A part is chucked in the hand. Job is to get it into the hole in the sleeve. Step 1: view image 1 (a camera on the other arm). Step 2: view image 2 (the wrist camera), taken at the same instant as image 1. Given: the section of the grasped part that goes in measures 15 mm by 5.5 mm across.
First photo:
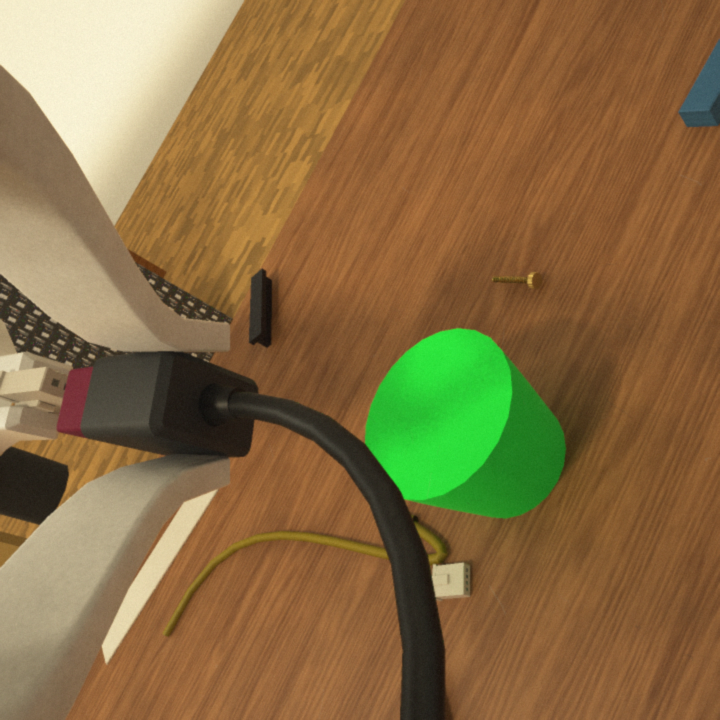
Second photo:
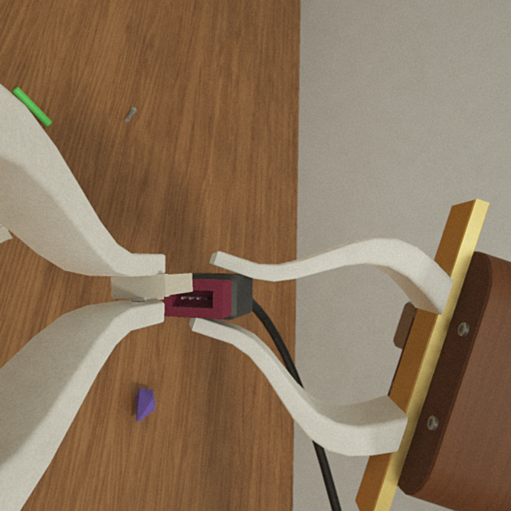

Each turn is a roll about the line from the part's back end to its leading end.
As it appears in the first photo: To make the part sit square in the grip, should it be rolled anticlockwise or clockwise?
Anticlockwise
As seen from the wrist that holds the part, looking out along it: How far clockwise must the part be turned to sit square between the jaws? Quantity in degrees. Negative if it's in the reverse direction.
4.3
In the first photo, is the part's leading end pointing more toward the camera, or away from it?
Toward
